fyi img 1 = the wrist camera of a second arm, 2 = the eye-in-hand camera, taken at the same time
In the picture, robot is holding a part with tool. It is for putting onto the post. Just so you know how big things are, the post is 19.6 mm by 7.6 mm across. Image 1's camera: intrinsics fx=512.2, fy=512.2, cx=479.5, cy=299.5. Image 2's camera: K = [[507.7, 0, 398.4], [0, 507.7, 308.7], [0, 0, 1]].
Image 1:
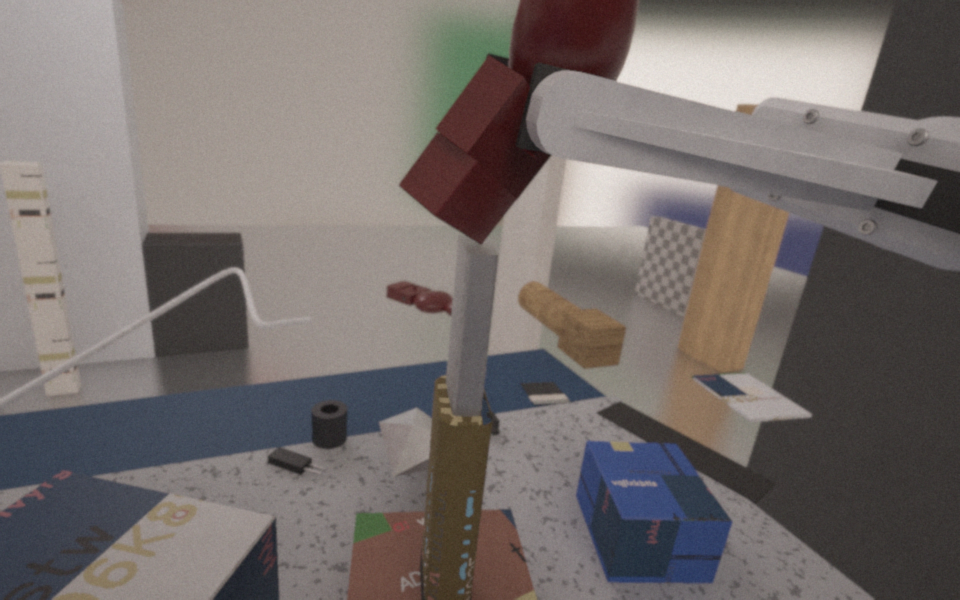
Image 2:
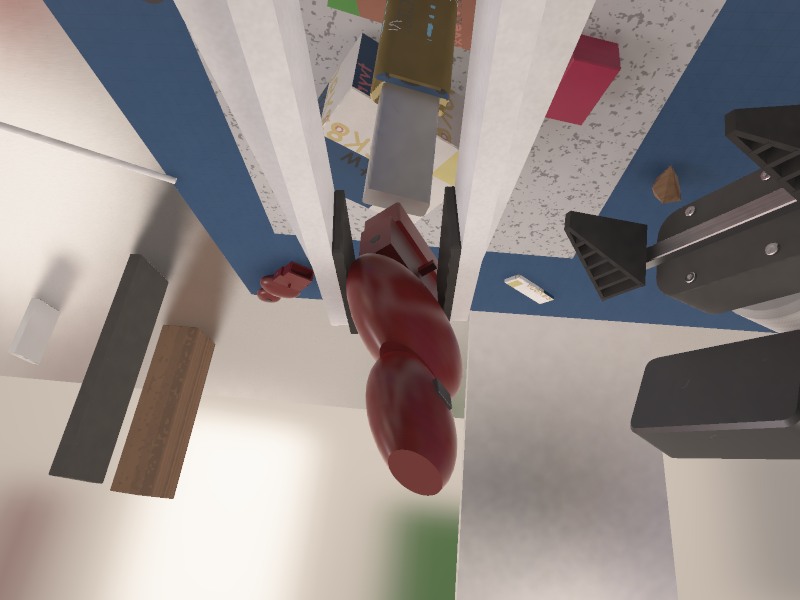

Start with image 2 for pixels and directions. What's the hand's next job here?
Swing the part's rear end 4 degrees to the left and 33 degrees further from the camera, pivoting on its leading end. Turn it 42 degrees anticlockwise, as seen from its rear end. Shift the part 3.5 mm to the left and 10.4 mm nearer to the camera. Then slide it straight on.

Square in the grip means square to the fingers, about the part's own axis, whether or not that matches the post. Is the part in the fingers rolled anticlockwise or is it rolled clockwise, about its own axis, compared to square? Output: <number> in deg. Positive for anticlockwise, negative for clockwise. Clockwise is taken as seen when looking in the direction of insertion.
30

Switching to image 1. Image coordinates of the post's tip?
(477, 244)

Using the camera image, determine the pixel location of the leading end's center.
(442, 217)

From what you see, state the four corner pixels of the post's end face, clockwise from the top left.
(457, 234), (486, 236), (499, 255), (467, 253)

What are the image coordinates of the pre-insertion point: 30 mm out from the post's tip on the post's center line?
(490, 115)

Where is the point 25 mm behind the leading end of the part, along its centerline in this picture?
(510, 127)

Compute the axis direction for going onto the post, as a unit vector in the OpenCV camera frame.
[-0.10, 0.94, 0.33]

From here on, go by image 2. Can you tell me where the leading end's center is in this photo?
(402, 242)

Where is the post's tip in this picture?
(395, 203)

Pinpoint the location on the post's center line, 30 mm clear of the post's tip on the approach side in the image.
(384, 292)

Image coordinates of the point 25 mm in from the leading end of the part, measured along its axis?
(404, 283)

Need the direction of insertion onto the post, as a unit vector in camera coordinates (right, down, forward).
[0.10, -0.91, 0.41]

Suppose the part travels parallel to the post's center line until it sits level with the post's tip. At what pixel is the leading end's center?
(404, 224)

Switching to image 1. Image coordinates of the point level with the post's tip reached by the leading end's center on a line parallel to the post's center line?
(440, 247)

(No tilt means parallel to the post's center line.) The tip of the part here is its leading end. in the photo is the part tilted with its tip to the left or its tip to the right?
left

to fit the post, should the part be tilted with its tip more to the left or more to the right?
right
